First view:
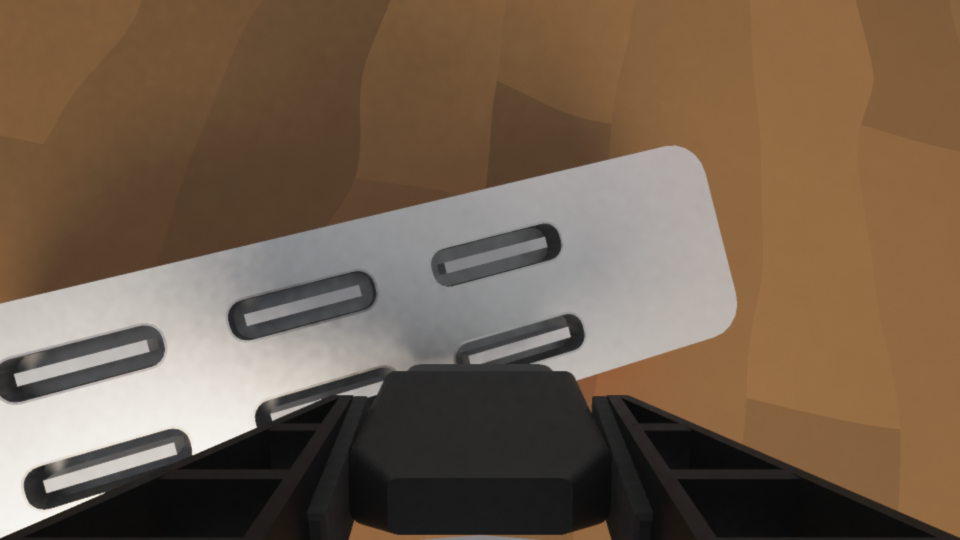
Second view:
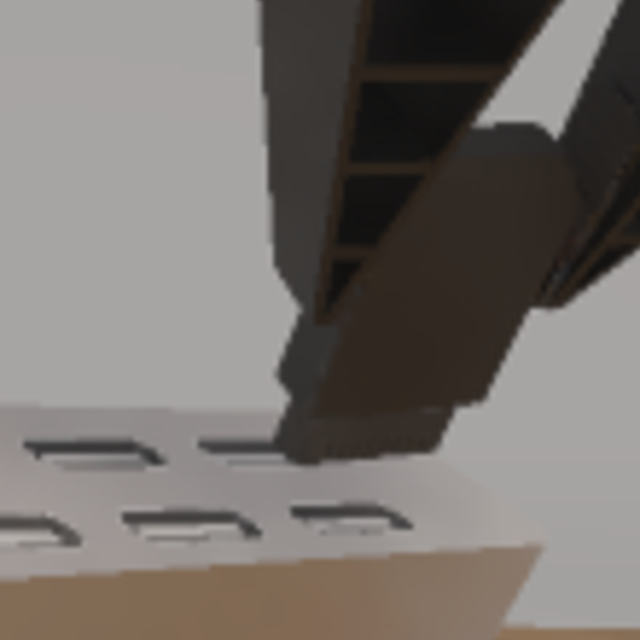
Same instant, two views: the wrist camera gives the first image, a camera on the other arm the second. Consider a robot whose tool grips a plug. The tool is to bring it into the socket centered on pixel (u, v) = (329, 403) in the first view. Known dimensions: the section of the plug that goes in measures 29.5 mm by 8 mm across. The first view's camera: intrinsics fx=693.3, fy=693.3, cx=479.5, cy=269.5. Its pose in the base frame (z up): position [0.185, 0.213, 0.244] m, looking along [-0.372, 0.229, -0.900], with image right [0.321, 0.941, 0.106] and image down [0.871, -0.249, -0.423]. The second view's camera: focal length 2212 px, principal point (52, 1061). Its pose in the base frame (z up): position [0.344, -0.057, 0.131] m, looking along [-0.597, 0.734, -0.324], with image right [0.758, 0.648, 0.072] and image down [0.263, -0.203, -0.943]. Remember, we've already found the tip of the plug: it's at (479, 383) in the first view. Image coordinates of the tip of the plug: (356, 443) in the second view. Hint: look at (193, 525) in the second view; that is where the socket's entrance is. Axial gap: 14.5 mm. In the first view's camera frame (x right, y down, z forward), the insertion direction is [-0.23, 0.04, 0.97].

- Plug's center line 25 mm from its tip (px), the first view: (479, 431)
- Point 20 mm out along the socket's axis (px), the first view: (331, 419)
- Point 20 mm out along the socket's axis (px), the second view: (250, 399)
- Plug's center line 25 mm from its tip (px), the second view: (420, 301)
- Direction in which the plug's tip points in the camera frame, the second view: [-0.26, 0.60, 0.75]
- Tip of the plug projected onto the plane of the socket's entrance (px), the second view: (315, 528)
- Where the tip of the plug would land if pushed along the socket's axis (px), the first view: (464, 375)
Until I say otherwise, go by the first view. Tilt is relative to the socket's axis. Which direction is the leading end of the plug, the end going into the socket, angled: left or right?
right
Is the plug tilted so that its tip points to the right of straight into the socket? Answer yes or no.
yes
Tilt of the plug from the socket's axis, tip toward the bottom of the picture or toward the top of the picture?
Up
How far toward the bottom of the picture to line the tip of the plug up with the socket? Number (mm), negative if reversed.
5
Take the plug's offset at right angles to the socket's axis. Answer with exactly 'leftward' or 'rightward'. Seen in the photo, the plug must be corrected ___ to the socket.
leftward
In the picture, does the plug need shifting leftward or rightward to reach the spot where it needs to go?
It needs shifting leftward.
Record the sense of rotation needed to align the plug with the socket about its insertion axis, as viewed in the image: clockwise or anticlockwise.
anticlockwise
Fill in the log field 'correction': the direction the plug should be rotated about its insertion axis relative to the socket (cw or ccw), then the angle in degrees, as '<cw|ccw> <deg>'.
ccw 14
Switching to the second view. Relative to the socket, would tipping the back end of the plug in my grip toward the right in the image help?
Yes
